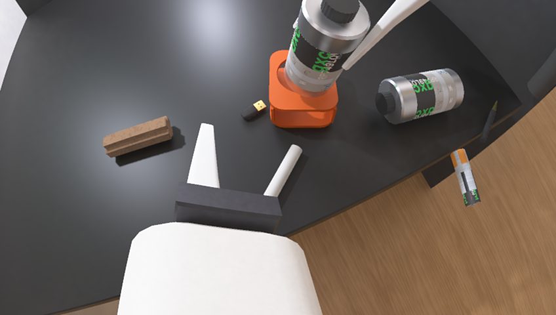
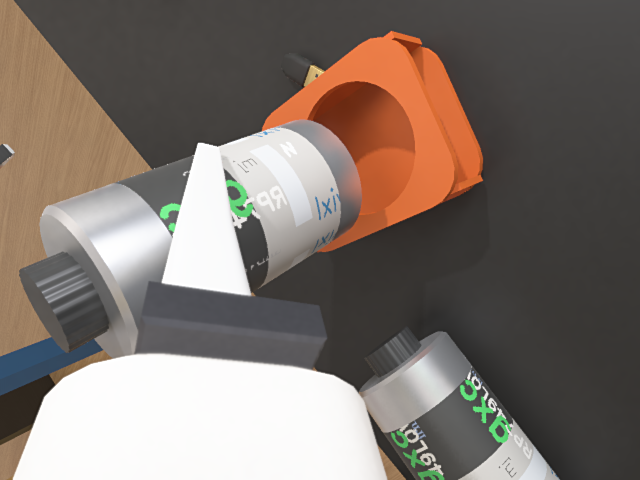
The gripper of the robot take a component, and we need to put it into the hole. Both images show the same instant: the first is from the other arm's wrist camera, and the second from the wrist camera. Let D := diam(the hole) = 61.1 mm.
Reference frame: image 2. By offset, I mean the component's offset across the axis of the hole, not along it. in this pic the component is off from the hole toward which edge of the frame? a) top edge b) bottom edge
b
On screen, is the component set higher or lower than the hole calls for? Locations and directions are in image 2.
lower
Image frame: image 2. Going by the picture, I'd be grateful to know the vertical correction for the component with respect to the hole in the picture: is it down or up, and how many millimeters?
Up, 10 mm
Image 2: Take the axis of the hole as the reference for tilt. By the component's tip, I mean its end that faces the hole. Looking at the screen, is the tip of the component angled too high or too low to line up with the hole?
Too high
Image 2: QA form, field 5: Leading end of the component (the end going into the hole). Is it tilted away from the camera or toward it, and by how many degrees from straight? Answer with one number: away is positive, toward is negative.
-9°
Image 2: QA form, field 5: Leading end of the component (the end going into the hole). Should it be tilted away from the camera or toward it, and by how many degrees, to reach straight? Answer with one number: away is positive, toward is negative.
9°
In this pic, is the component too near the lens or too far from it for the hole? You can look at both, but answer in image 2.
Too far
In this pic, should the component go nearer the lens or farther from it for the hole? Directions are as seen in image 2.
Nearer
